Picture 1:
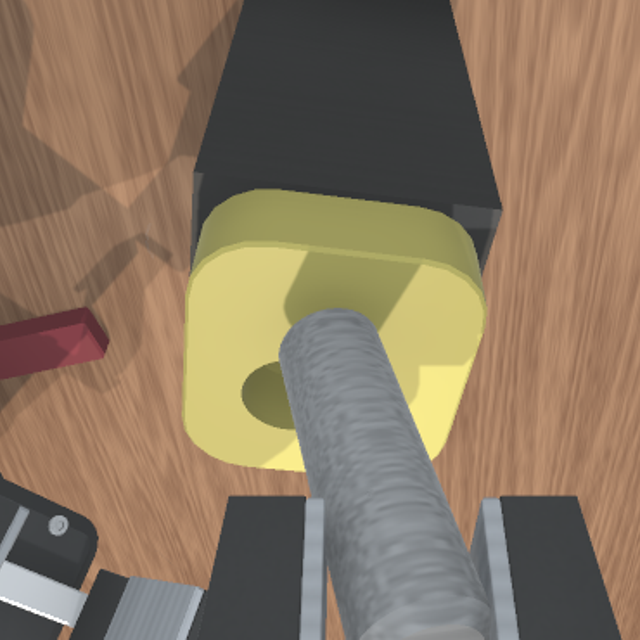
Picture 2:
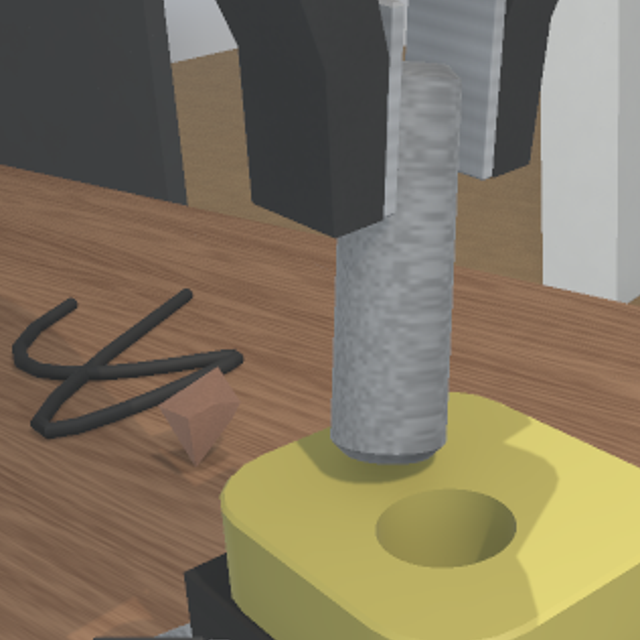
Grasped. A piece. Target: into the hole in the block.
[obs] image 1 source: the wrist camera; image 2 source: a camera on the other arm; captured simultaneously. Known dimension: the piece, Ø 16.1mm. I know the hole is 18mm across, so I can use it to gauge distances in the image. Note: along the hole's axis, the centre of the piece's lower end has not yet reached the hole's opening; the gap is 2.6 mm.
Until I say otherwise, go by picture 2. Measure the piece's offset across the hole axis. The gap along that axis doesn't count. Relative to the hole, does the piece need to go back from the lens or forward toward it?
Forward toward the lens, 15.4 mm.
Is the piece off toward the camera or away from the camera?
away from the camera
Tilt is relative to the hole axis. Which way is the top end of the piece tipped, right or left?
It's tipped right.
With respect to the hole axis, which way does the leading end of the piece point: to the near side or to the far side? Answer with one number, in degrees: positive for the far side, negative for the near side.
-13
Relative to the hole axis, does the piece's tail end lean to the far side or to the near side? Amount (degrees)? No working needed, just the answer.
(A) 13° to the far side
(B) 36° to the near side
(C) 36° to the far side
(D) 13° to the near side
A
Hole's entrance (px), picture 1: (293, 396)
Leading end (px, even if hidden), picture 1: (327, 341)
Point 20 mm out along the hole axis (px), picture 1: (285, 496)
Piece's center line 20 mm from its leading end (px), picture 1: (356, 432)
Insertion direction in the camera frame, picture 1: [0.00, -0.60, 0.80]
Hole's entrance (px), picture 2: (445, 526)
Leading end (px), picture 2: (387, 451)
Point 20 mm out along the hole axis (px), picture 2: (439, 383)
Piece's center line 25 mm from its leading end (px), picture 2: (394, 272)
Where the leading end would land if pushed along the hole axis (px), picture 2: (388, 468)
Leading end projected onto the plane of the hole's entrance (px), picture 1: (327, 330)
